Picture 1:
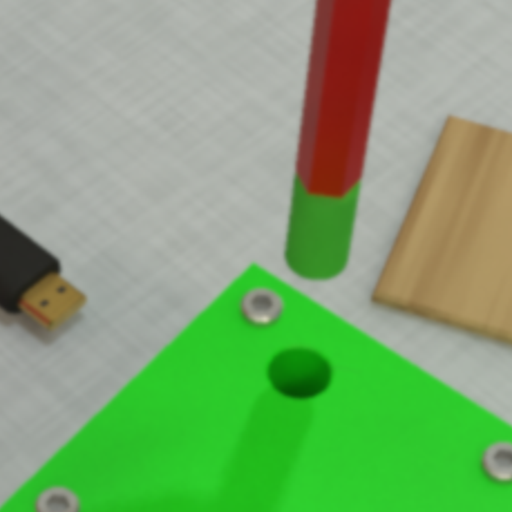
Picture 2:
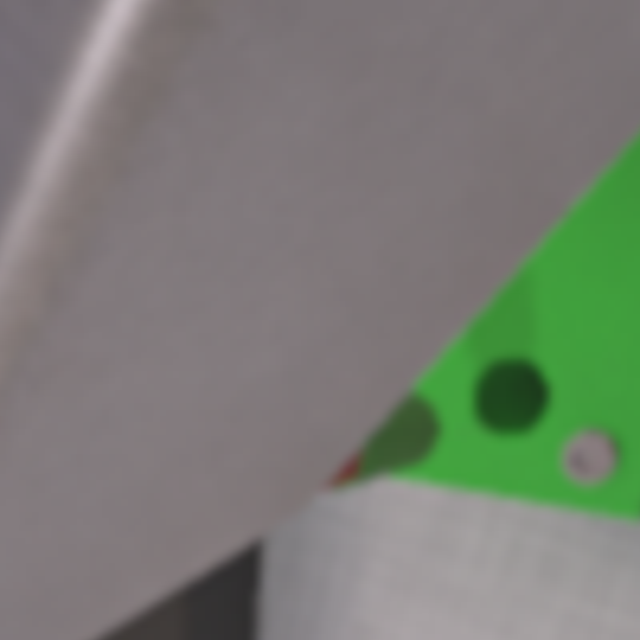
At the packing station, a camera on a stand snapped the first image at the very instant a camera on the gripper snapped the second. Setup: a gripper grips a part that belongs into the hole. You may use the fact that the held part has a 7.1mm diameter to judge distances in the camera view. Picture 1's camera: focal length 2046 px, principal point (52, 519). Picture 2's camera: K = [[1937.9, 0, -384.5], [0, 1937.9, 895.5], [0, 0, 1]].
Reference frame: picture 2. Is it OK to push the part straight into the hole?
Yes. It's lined up and straight, so slide it straight in.
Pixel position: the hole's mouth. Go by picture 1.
(299, 371)
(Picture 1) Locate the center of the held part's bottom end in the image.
(315, 261)
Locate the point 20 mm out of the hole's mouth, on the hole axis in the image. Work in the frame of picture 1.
(315, 264)
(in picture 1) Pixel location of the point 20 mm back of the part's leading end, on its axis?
(333, 137)
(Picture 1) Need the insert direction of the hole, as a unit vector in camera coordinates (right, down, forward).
[0.02, 0.53, 0.84]
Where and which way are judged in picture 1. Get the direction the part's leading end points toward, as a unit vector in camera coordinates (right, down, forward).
[0.02, 0.53, 0.84]
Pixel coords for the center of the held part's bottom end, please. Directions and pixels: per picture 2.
(408, 428)
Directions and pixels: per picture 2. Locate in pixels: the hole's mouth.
(509, 397)
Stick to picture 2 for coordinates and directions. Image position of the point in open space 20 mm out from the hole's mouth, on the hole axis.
(411, 427)
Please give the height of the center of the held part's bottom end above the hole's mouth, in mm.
20.6
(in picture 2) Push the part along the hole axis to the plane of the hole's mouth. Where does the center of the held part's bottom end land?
(509, 397)
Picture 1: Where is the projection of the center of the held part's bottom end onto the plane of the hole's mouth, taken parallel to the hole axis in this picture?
(299, 371)
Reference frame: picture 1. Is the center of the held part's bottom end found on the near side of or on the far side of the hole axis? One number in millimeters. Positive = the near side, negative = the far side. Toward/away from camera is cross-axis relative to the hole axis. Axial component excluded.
0.0
